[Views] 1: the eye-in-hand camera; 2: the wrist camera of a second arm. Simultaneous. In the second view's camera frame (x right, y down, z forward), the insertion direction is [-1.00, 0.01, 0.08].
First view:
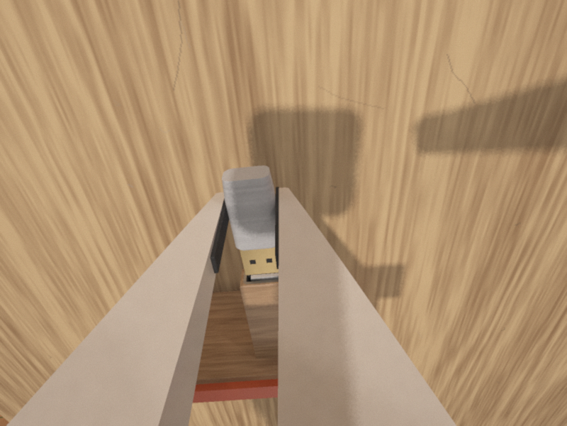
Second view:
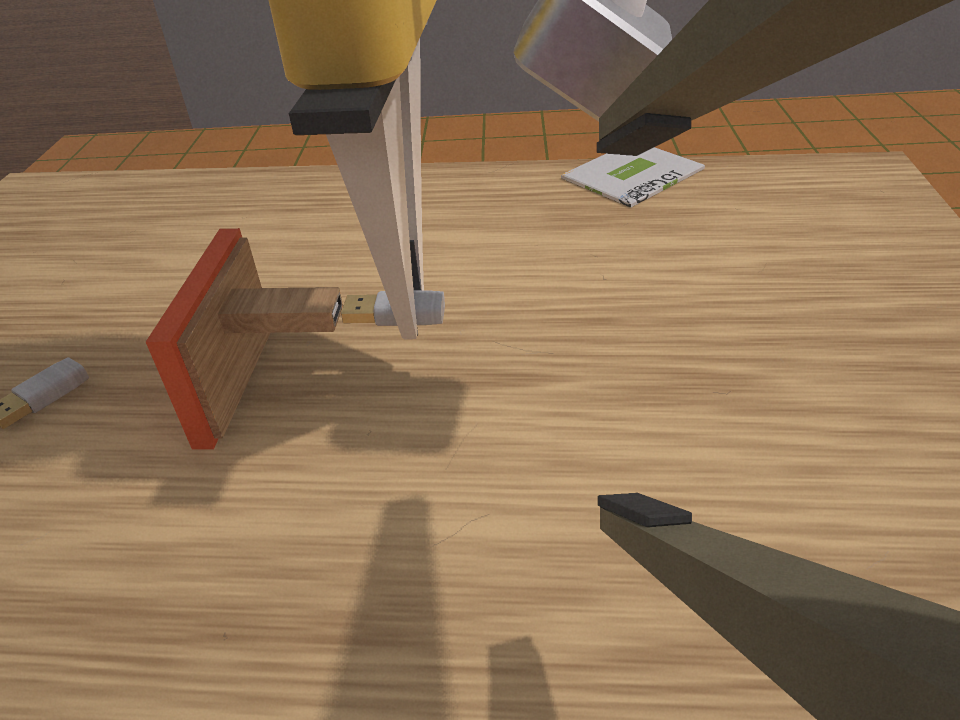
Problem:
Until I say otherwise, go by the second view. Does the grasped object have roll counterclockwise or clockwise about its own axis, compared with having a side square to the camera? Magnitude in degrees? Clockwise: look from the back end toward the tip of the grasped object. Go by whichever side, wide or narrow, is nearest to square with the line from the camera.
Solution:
counterclockwise, 35 degrees
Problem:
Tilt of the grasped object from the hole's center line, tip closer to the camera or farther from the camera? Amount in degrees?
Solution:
closer, 1 degree
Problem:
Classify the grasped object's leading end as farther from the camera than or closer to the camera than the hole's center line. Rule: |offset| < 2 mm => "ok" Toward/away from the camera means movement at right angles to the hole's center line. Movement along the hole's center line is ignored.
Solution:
ok
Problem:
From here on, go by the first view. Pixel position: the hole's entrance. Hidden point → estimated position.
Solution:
(264, 275)
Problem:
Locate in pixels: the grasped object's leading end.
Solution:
(263, 269)
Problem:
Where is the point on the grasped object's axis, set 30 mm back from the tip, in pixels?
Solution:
(249, 192)
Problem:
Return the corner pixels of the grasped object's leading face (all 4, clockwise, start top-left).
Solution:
(246, 266), (281, 263), (281, 272), (245, 275)
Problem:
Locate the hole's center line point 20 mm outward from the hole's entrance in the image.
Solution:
(256, 228)
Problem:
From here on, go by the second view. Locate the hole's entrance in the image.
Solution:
(337, 309)
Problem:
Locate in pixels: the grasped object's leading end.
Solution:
(344, 309)
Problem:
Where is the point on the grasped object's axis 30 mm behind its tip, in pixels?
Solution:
(426, 307)
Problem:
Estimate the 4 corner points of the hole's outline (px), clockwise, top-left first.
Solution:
(339, 294), (341, 304), (334, 324), (332, 313)
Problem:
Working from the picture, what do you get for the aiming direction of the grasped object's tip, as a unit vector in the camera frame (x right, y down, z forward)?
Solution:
[-1.00, 0.01, 0.06]
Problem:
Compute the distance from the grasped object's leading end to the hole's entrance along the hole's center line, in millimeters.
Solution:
2.9 mm
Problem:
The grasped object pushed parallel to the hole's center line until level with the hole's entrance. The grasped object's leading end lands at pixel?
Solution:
(337, 309)
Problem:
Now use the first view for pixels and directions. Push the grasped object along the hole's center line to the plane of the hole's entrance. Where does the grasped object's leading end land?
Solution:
(264, 275)
